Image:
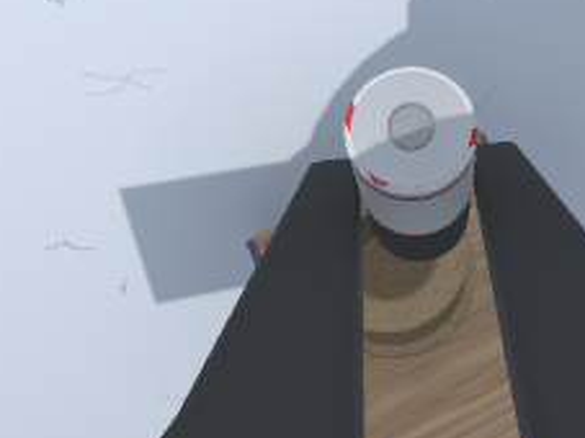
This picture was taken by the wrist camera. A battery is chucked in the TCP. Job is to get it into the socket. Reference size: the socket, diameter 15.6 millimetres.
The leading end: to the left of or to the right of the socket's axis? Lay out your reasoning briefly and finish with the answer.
Leading end at [419, 213], socket at [389, 252]
Gap along the axis ≈ 34.2 mm
Pushed straight in, it lands at [423, 249]
Its miss has a component of 34.0 px right
Scale that way ≈ 5.91 px/mm
Offset = 34.0 / 5.91 = 5.8 mm
Answer: right
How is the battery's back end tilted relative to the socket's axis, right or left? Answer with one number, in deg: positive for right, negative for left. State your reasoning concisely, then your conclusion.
Leading end at [419, 213]
50 mm back along its center line: [411, 128]
If it were straight, that would be at [411, 128]
The difference has a component of 0.0 px left
At about 9.39 px/mm, that's 0.0 / 9.39 = 0.0 mm
Its back end leans asin(0.0 / 50) = 0° that way
Answer: 0
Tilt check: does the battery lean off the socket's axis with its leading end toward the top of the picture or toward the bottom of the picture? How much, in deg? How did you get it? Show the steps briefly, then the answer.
Leading end at [419, 213]
50 mm back along its center line: [411, 128]
If it were straight, that would be at [411, 128]
The difference has a component of 0.0 px toward the bottom of the picture
At about 9.05 px/mm, that's 0.0 / 9.05 = 0.0 mm
Its back end leans asin(0.0 / 50) = 0° that way
Answer: 0°
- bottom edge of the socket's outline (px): [387, 298]
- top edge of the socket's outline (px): [390, 207]
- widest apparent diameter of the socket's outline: 93 px
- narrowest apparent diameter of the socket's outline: 90 px
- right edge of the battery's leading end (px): [468, 213]
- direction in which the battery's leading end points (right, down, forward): [-0.09, 0.27, 0.96]
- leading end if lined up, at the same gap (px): [379, 216]
